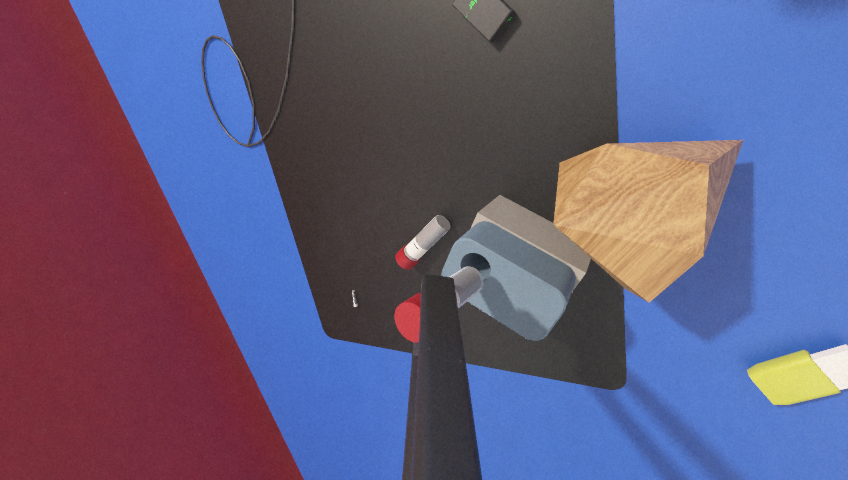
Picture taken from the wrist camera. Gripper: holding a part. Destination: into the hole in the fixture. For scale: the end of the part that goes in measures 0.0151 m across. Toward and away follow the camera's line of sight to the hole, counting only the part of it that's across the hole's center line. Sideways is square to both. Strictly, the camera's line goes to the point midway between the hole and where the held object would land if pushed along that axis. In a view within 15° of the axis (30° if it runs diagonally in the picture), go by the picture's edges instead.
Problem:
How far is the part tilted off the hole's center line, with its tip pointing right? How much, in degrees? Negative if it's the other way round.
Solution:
7
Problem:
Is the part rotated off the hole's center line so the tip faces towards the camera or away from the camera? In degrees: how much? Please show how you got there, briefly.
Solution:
Tip at [471, 279]
50 mm back along its center line: [419, 316]
If it were straight, that would be at [426, 330]
The difference has a component of 4.2 px towards the camera
At about 1.63 px/mm, that's 4.2 / 1.63 = 2.6 mm
Its rear end leans asin(2.6 / 50) = 3° that way, so its tip points away from the camera
Answer: 3° away
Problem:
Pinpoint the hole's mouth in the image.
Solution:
[475, 267]
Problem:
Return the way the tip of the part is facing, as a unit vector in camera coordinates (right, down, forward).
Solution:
[0.55, -0.24, 0.80]
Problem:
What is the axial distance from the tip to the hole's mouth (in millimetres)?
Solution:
12.2
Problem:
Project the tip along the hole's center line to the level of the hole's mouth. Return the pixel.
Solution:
[479, 269]
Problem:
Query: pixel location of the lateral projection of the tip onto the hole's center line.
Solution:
[466, 277]
